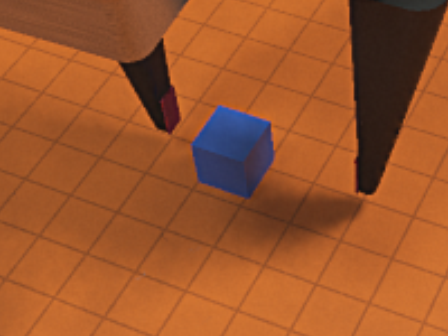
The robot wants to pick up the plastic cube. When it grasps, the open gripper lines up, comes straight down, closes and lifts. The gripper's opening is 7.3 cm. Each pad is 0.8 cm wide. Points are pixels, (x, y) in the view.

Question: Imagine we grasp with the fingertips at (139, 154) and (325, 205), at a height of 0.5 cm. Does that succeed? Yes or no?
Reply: Yes
